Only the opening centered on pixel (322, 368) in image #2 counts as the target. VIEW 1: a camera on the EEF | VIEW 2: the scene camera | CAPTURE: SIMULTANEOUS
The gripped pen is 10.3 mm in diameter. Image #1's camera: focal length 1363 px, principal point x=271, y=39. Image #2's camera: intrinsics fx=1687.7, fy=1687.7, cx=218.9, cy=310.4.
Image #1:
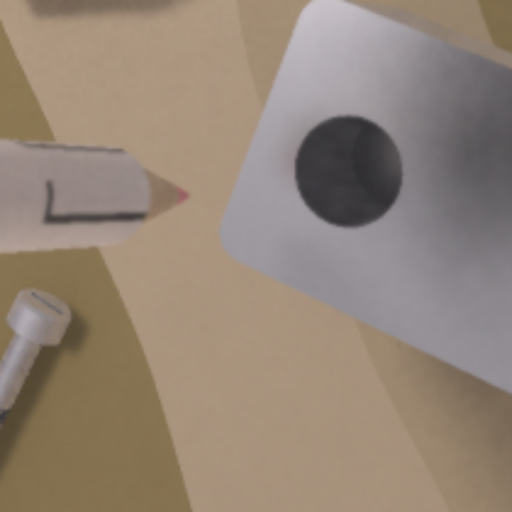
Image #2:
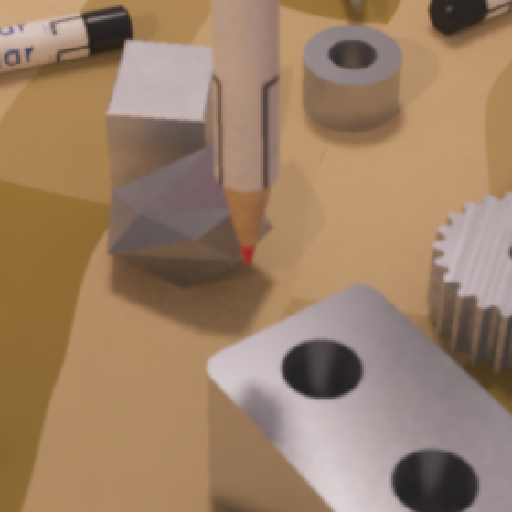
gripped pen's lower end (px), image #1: x=185, y=195
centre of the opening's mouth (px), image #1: x=347, y=171
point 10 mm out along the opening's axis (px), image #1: x=324, y=177
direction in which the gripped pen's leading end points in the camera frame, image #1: [0.40, 0.10, 0.91]
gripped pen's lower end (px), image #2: x=248, y=263
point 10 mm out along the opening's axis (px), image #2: x=324, y=328
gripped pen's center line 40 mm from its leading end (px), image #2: x=246, y=54
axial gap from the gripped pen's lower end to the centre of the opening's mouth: 19 mm
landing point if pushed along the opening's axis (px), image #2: x=247, y=342
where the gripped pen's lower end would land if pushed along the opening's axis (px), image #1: x=243, y=182
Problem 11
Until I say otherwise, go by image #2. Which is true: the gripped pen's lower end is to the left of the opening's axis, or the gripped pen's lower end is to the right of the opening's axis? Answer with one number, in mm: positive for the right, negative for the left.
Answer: -13
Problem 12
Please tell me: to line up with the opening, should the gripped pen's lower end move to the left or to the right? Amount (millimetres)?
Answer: right, 13 mm
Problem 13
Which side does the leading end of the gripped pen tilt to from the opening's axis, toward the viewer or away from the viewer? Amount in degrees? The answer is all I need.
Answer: toward, 6.3 degrees
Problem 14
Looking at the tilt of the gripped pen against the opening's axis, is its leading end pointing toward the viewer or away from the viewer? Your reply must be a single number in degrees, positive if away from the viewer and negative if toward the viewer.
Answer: -6.3
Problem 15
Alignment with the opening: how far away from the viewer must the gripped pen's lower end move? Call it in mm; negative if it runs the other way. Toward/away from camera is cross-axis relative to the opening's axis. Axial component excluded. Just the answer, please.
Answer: -6
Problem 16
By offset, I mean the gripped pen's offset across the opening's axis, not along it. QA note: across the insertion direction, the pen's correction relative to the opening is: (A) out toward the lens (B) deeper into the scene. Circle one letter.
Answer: A
